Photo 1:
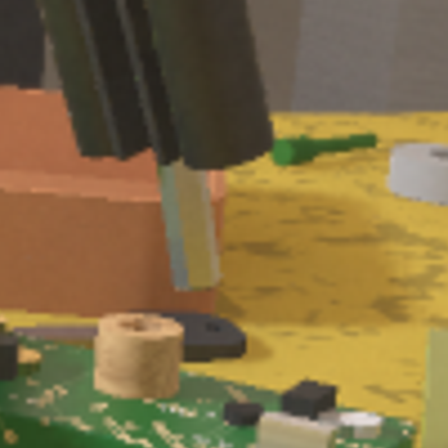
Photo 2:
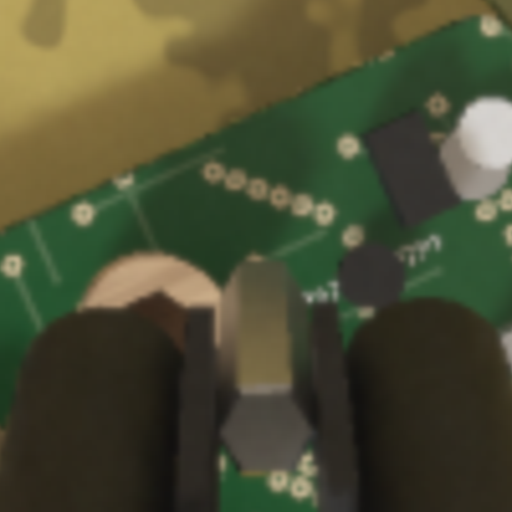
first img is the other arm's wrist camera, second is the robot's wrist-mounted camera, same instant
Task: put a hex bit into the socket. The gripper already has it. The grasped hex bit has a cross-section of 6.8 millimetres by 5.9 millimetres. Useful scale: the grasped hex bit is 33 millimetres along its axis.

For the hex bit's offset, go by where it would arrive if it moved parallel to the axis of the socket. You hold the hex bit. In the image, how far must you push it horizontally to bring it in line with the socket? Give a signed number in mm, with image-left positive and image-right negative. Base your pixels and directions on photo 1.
+7.5 mm

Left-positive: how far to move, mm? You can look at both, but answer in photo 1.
7.5 mm

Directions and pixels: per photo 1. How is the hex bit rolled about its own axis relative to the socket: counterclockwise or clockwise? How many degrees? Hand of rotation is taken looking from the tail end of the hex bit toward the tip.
Clockwise, 22°

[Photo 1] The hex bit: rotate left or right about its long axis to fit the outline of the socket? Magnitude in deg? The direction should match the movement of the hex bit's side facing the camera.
Right, 22°

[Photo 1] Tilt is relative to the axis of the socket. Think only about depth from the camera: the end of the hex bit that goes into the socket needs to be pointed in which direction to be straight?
Toward the camera

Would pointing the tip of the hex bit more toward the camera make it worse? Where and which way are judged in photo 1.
No

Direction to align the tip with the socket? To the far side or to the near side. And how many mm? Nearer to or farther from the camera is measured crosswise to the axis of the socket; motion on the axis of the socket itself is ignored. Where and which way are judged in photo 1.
Far side, 3.9 mm

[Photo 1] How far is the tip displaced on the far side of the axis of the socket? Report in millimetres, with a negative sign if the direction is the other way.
-3.9
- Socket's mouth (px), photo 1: [141, 325]
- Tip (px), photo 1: [197, 285]
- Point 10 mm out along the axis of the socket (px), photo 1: [146, 256]
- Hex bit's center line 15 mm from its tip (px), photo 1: [183, 179]
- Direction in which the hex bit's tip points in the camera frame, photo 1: [0.14, 0.91, 0.39]
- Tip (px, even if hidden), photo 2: [262, 297]
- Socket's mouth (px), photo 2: [155, 333]
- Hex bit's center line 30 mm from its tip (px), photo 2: [265, 417]
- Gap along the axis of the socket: 7.5 mm
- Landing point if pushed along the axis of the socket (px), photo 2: [252, 292]
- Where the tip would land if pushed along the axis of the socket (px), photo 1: [193, 337]
